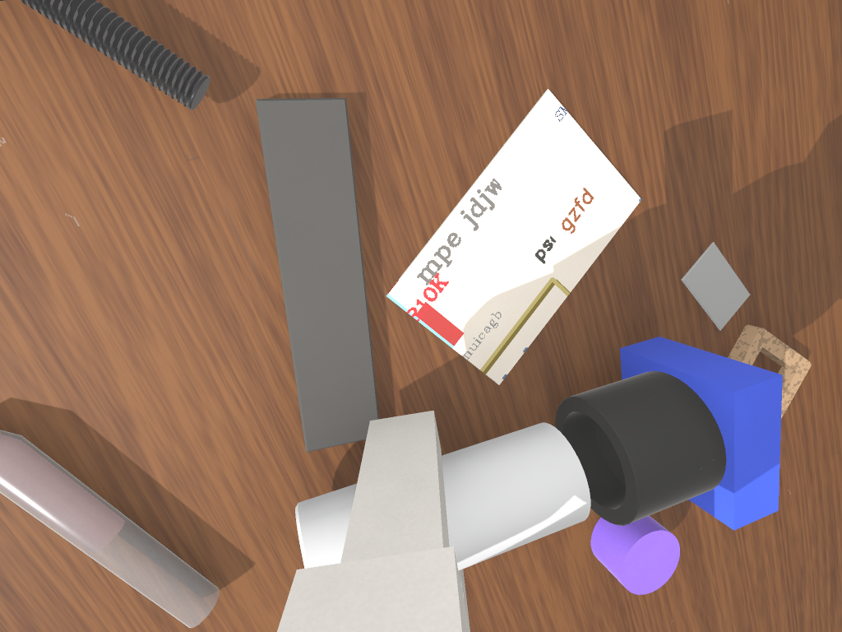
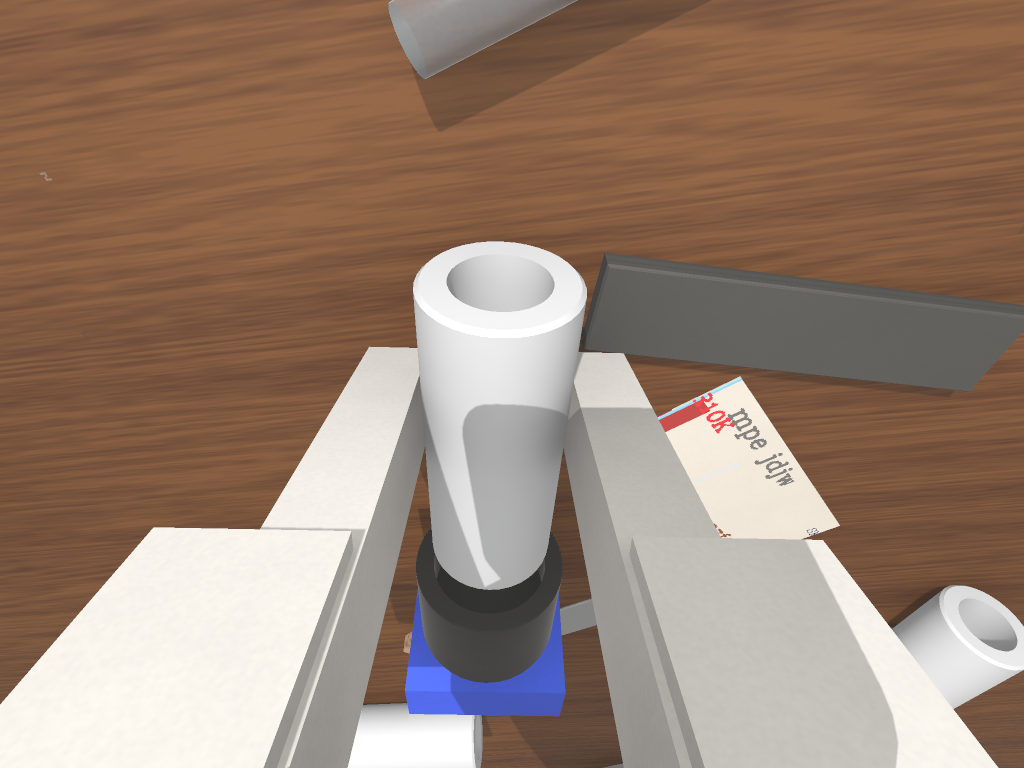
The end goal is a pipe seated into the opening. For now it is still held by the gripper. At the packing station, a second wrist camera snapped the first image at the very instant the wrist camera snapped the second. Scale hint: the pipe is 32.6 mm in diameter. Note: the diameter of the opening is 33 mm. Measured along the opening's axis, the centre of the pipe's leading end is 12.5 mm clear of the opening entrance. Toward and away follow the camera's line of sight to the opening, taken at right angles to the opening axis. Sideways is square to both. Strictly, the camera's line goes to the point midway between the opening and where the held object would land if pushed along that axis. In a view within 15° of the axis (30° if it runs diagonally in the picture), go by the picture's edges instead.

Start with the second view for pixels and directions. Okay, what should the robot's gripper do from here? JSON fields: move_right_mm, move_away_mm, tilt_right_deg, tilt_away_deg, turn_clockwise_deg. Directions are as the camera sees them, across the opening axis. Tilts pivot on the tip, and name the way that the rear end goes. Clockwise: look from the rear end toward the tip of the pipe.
{"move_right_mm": 0.0, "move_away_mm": 0.0, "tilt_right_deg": 0, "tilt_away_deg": 0, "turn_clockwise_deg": 0}
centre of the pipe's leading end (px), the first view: (559, 470)
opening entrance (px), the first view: (591, 459)
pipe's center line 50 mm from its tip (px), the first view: (417, 522)
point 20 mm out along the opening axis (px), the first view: (539, 478)
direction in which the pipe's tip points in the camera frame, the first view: [0.94, -0.23, 0.25]
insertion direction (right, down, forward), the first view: [0.94, -0.23, 0.25]
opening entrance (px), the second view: (489, 560)
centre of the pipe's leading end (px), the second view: (490, 536)
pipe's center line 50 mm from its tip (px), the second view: (495, 409)
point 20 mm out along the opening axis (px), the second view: (491, 520)
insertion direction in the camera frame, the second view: [-0.04, 0.75, 0.66]
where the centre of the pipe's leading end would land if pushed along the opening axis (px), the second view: (489, 560)
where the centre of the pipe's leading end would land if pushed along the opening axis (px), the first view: (591, 459)
